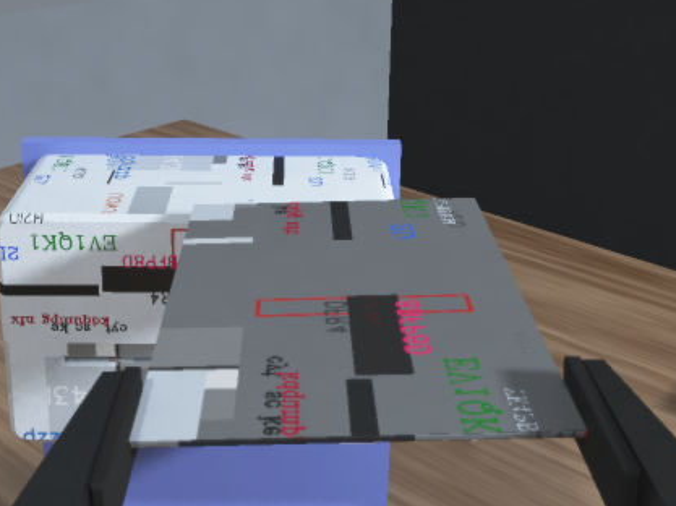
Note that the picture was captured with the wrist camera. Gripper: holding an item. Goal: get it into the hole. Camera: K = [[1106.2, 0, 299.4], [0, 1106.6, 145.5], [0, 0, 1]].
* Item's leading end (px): (334, 203)
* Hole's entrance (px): (198, 361)
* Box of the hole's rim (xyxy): [69, 358, 327, 365]
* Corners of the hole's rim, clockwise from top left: (69, 358), (327, 360), (327, 365), (69, 363)
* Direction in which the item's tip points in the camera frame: [0.00, -0.27, 0.96]
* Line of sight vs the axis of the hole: 29.5°
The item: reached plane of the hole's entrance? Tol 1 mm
Yes
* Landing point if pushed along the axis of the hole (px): (334, 202)
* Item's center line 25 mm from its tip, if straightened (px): (338, 255)
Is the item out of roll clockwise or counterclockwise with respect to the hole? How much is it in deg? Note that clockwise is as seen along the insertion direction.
1.9° counterclockwise
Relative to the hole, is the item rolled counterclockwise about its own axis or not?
Yes
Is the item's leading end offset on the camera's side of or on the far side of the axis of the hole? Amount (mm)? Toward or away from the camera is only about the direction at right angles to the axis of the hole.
36 mm to the camera's side
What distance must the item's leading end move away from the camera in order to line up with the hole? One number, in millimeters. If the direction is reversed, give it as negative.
36
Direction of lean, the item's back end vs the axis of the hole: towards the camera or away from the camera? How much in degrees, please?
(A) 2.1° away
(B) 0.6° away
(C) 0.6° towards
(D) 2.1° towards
D
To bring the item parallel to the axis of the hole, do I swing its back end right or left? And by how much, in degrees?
0.1° right
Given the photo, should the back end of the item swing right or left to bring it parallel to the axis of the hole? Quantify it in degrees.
0.1° right
